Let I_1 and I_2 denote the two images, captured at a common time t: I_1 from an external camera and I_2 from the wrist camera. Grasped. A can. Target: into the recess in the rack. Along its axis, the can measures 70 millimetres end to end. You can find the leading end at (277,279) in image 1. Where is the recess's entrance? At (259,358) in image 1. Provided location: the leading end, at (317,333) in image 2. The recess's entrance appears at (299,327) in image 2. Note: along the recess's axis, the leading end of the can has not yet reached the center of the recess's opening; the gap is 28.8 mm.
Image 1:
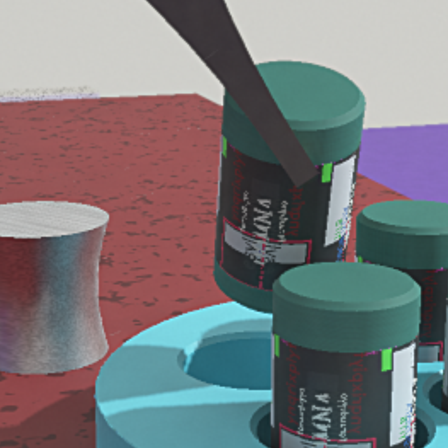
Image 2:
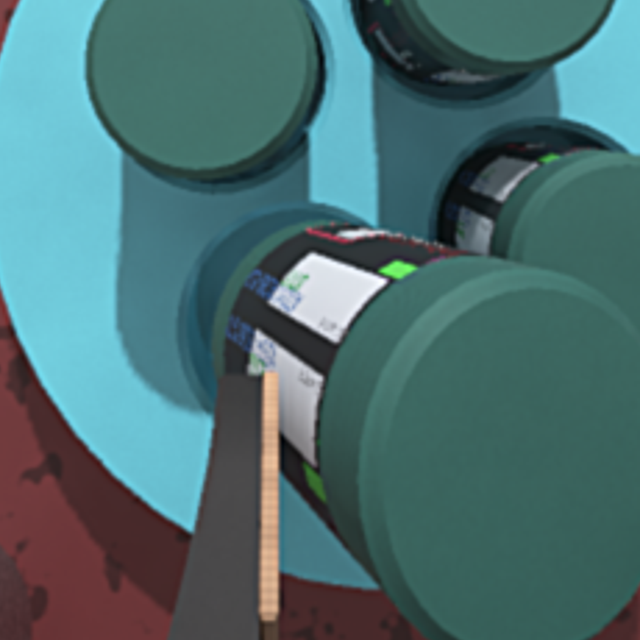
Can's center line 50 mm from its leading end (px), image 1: (290,147)
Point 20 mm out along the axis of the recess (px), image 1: (259,302)
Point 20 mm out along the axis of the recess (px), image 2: (302,351)
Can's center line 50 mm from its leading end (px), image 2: (448,412)
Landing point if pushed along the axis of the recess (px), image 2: (311,301)
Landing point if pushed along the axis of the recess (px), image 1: (276,361)
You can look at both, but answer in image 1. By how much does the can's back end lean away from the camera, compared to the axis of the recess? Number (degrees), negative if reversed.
-18
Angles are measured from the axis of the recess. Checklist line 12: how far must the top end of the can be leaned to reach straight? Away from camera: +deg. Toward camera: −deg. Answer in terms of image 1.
18°
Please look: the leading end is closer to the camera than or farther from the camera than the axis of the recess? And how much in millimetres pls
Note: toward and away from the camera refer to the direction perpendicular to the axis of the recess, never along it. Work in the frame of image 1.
Closer, 2 mm
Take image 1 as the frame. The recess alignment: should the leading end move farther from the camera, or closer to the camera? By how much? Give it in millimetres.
Farther, 2 mm
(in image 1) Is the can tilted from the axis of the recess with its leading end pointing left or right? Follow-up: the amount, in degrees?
Left, 4 deg
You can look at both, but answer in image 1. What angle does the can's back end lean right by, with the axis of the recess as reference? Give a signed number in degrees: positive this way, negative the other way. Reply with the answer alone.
4
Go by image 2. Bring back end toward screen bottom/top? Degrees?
Toward screen bottom, 2°
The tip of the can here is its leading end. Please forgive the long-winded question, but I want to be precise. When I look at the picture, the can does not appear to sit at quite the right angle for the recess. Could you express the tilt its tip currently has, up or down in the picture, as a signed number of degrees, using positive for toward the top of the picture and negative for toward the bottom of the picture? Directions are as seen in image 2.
-2°
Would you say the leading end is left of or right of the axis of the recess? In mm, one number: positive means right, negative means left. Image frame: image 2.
3
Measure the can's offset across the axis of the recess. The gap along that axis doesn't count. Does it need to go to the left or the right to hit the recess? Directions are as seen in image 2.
left
